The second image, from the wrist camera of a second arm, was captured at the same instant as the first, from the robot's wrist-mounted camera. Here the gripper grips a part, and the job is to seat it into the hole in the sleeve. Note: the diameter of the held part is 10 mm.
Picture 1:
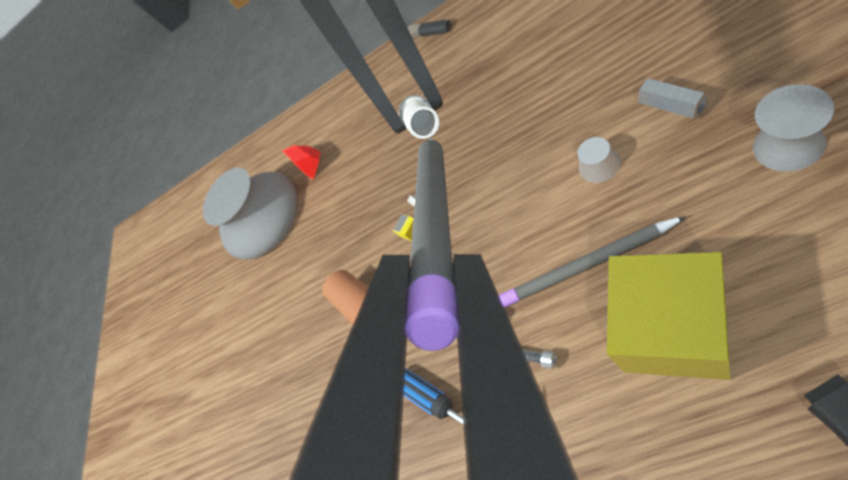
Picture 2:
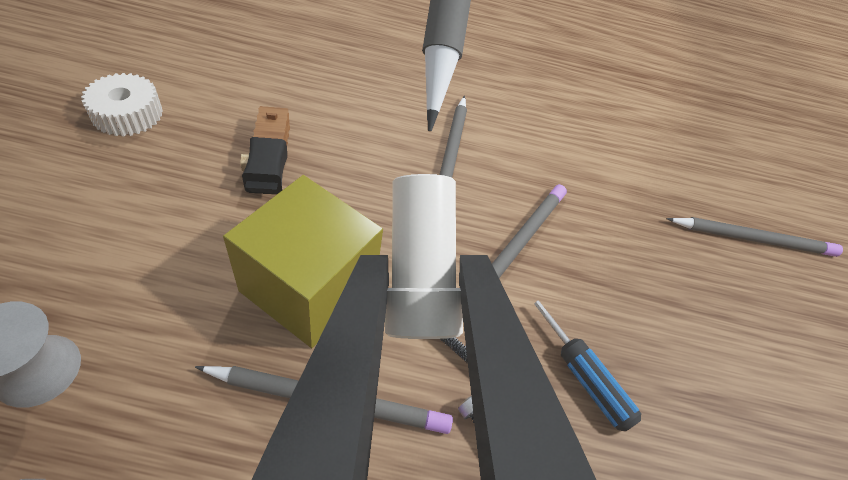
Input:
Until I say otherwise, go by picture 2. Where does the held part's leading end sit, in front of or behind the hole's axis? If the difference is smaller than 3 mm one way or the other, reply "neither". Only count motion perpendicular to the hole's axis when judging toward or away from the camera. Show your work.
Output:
Leading end at x=429, y=130, hole at x=424, y=180
Gap along the axis ≈ 13.2 mm
Pushed straight in, it lands at x=429, y=184
Its miss has a component of 4.2 px away from the viewer
Scale that way ≈ 0.82 px/mm
Offset = 4.2 / 0.82 = 5.1 mm
So: behind
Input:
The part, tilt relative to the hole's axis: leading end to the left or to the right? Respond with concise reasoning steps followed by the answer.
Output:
Leading end at x=429, y=130
20 mm back along its center line: x=442, y=52
If it were straight, that would be at x=429, y=51
The difference has a component of 12.6 px to the right
At about 4.06 px/mm, that's 12.6 / 4.06 = 3.1 mm
Its back end leans asin(3.1 / 20) = 9° that way, so its leading end points to the left
So: left
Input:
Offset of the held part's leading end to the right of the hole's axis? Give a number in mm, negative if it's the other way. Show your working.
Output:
Leading end at x=429, y=130, hole at x=424, y=180
Gap along the axis ≈ 13.2 mm
Pushed straight in, it lands at x=429, y=184
Its miss has a component of 5.8 px to the right
Scale that way ≈ 4.23 px/mm
Offset = 5.8 / 4.23 = 1.4 mm
So: 1.4
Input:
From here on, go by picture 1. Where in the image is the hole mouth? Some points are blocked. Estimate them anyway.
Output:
x=423, y=122
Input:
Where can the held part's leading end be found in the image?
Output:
x=430, y=139
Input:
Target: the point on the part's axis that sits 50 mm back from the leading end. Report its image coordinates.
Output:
x=431, y=176
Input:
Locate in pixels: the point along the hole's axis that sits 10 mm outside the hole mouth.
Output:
x=426, y=126
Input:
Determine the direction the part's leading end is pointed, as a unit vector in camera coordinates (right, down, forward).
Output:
[0.01, -0.43, 0.90]
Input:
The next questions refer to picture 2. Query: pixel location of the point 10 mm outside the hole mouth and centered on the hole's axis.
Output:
x=424, y=138
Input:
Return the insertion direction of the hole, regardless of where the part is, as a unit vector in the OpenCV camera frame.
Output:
[0.00, 1.00, -0.08]
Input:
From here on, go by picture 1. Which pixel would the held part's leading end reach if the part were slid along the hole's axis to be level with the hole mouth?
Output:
x=426, y=133
